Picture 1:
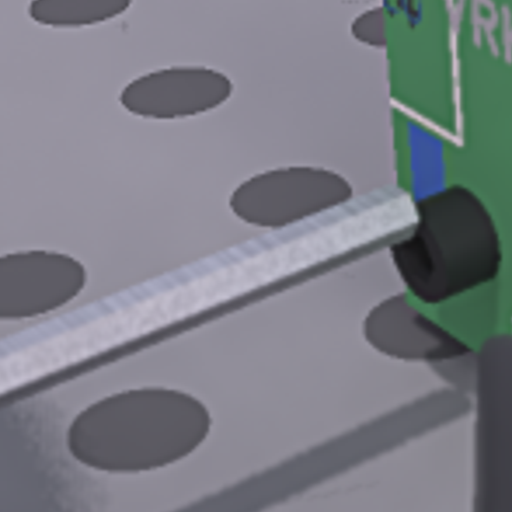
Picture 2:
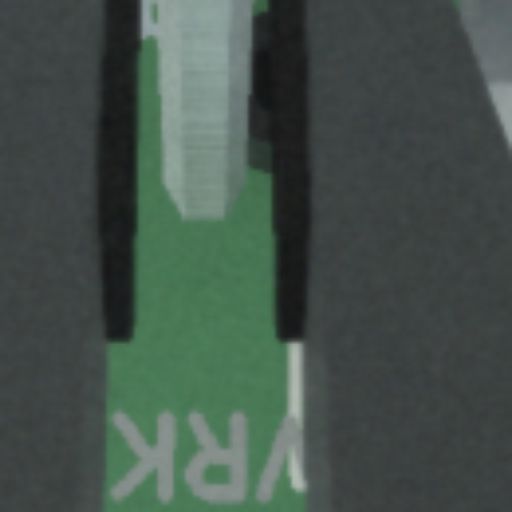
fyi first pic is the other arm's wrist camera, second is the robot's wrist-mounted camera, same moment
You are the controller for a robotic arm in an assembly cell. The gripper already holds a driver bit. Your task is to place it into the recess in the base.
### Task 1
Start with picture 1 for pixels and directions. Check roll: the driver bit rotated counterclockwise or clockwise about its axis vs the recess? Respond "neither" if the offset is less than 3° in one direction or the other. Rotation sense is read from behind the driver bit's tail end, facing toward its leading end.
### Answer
neither
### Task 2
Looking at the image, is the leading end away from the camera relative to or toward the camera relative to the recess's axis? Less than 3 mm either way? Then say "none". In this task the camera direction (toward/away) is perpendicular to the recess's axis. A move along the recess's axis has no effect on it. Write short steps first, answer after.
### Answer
Picture 1: leading end at (405, 208), recess at (417, 255)
Picture 2: leading end at (204, 186), recess at (284, 76)
Let g be the gap along the axis, d the offset away from picture 1's camera, and s the offset downward in picture 1
s ≈ -4.2 mm
In picture 1 it looks -0.6 mm out along the axis: 0.88 g + 0.47 d + 0.01 s = -0.6
In picture 2 it looks -4.4 mm across the axis (right is positive): 0.77 d - 0.64 s = -4.4
Solving: g = 4.3 mm, d = -9.2 mm
Answer: toward
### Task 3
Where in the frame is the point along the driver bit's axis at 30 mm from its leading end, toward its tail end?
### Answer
(96, 334)
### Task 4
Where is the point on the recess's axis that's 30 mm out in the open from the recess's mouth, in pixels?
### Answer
(124, 379)
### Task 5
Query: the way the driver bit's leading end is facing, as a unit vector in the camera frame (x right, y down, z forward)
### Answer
[0.80, -0.29, 0.53]
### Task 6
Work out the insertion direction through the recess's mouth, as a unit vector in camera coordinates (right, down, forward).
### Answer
[0.80, -0.29, 0.53]
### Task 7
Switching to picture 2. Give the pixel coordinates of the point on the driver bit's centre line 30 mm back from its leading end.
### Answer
(204, 8)
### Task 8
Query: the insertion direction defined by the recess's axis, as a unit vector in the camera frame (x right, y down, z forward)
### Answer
[0.00, 0.48, 0.88]
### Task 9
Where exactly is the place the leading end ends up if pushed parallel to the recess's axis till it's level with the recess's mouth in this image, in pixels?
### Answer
(204, 206)
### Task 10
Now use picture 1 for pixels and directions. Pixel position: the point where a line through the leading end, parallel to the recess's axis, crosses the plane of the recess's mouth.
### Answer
(444, 192)
